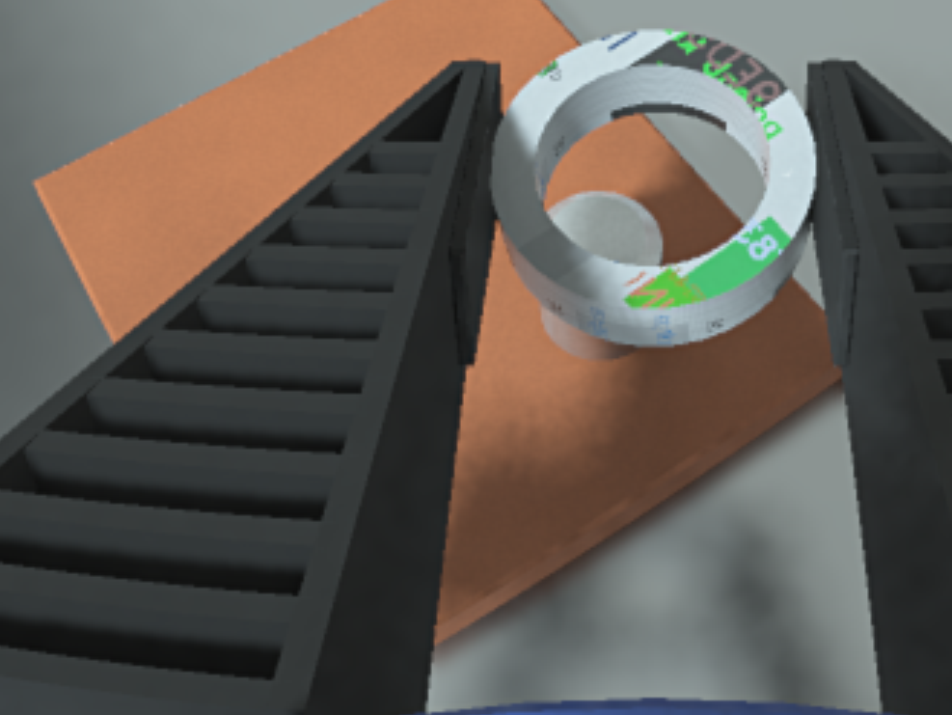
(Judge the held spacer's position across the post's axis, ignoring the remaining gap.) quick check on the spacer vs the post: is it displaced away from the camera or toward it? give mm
toward the camera, 14.9 mm
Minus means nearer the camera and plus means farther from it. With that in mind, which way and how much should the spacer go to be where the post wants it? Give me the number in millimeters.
+14.9 mm
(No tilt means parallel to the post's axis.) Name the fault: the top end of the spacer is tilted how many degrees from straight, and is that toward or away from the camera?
3 degrees toward the camera
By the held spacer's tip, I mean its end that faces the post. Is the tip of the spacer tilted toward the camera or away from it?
away
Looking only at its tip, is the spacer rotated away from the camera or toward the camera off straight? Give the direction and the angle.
Away from the camera, 3°
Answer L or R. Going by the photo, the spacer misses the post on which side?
R
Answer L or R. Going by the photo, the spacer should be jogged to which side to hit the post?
L
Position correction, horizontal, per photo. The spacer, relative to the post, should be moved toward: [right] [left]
Left
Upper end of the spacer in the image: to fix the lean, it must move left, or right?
right
